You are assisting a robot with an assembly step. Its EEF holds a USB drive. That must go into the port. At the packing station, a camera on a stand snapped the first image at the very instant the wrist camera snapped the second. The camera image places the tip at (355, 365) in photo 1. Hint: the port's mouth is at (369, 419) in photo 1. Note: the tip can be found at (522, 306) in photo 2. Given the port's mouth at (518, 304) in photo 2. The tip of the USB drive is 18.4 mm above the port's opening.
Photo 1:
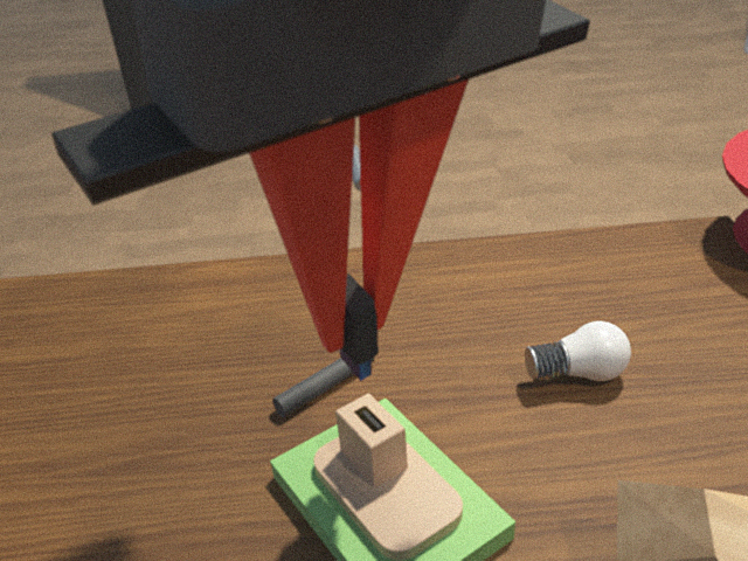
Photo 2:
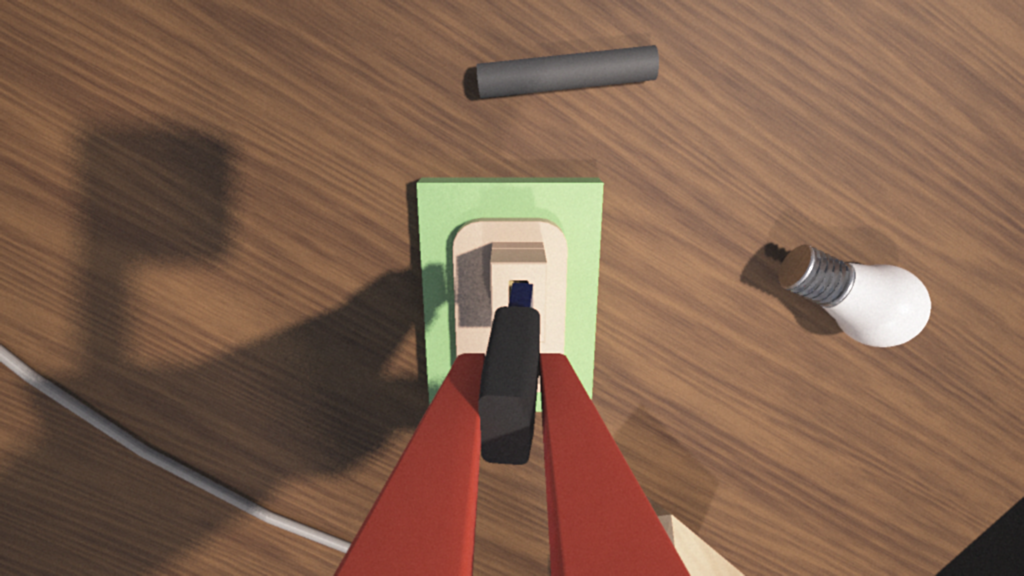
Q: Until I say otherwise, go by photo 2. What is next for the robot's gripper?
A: Tilt the USB drive's rear end 6° right and 12° toward the camera, pivoting on its tip. Shift the USB drive 1 mm left and 7 mm away from the camera. Then guide it straight in.
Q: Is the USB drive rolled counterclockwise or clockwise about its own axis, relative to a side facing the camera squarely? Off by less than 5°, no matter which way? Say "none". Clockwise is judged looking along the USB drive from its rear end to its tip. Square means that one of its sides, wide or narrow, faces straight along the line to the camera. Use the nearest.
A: counterclockwise
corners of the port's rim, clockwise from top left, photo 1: (352, 411), (365, 405), (386, 426), (374, 433)
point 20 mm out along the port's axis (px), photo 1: (365, 374)
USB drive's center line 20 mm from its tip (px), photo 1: (352, 327)
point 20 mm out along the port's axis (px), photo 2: (519, 338)
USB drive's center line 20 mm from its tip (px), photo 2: (513, 366)
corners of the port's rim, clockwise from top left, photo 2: (508, 280), (529, 280), (528, 327), (508, 327)
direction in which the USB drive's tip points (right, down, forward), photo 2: [0.10, -0.53, 0.84]
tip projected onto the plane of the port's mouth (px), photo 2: (521, 278)
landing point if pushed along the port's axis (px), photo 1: (360, 406)
